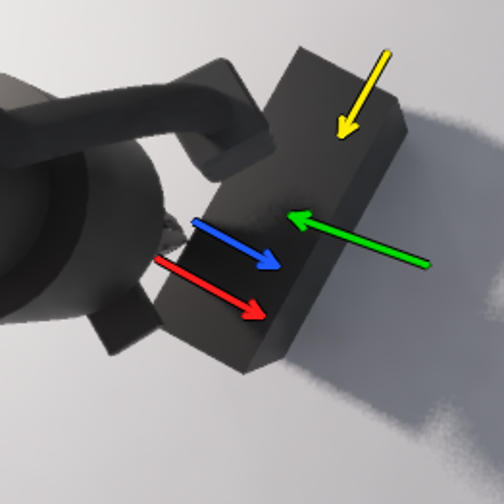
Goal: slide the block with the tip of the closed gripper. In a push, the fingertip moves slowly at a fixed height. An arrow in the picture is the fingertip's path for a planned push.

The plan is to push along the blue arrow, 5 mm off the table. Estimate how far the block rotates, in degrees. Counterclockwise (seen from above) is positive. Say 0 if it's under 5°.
33
